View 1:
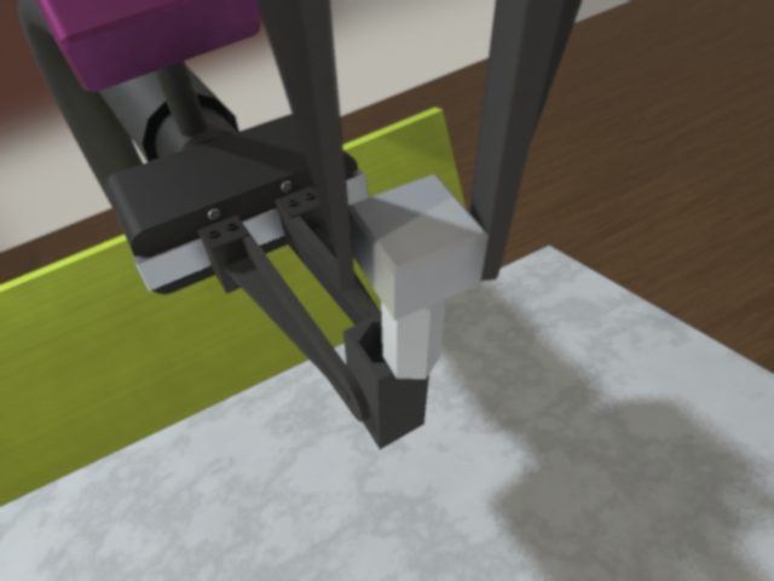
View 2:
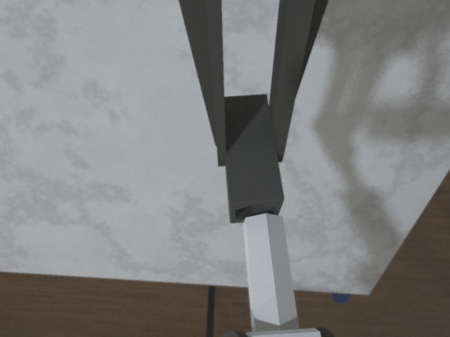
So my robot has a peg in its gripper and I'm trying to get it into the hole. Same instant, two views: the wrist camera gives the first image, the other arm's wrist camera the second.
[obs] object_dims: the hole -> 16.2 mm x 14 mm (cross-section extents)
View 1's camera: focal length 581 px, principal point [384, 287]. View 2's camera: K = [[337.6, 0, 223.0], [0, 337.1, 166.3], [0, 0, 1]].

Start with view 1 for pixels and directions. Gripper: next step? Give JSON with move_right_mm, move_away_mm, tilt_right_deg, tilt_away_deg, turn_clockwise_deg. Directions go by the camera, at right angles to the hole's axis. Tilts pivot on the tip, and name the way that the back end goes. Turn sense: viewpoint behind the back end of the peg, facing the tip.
{"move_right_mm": -7.2, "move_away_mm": 5.1, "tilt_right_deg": 1, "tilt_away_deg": 1, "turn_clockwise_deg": -4}
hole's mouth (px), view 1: [386, 341]
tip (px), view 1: [411, 357]
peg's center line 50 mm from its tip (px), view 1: [415, 230]
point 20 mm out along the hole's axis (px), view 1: [386, 297]
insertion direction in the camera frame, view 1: [0.01, 0.63, 0.77]
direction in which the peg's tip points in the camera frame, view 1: [0.02, 0.63, 0.78]
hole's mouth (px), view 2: [255, 212]
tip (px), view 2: [262, 220]
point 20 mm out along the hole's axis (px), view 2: [262, 271]
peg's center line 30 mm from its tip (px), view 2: [272, 308]
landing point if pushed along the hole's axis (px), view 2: [262, 220]
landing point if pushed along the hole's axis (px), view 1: [411, 357]

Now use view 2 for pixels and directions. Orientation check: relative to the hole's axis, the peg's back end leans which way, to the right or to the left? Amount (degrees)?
left, 1°
